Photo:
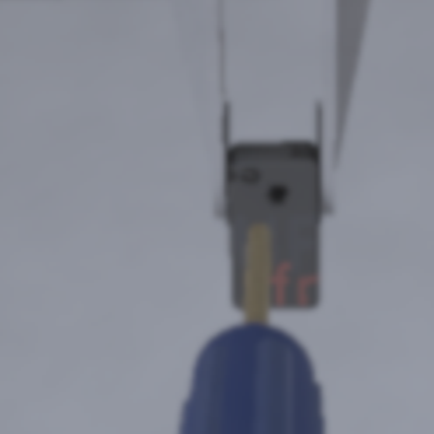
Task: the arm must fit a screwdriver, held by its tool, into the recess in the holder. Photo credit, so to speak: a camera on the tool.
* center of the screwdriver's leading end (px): [259, 232]
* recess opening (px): [278, 195]
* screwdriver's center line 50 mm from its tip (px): [255, 342]
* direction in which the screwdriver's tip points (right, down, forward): [0.01, -0.48, 0.88]
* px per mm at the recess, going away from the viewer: 5.6
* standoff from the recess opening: 29.8 mm
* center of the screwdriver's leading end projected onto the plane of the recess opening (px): [261, 183]
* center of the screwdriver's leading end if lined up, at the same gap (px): [278, 245]
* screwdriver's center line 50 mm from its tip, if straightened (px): [255, 342]
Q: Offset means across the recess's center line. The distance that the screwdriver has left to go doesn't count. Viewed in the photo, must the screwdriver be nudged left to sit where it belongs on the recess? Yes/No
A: No
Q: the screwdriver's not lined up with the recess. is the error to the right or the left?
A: to the left
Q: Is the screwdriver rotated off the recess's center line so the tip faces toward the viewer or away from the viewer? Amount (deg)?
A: 0°
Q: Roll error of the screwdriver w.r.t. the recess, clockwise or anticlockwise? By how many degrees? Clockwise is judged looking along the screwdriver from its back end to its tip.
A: Hard to tell from this view: somewhere between 26° clockwise and 14° anticlockwise. I'd look again from closer, or from another side.
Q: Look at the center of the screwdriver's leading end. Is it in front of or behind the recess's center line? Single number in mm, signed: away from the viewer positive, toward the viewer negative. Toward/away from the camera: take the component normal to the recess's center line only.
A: -2.0
